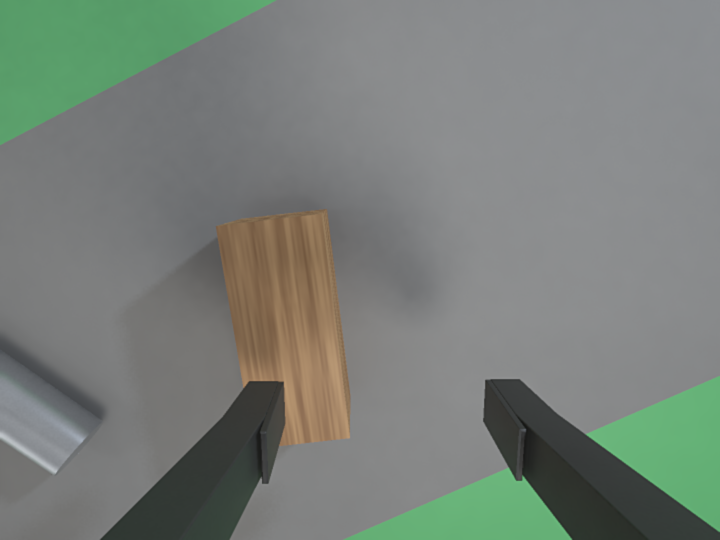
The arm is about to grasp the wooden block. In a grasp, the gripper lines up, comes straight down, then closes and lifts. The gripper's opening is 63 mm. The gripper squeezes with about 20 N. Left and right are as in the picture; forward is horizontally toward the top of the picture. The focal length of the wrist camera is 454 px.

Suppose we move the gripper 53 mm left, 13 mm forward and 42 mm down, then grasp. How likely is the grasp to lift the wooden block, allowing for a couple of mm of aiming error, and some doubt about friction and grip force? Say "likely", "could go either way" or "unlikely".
unlikely

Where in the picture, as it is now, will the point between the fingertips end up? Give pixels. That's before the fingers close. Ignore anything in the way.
(245, 323)

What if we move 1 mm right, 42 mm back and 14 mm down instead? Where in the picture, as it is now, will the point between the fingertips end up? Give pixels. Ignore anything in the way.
(383, 490)

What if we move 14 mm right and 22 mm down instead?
(419, 373)
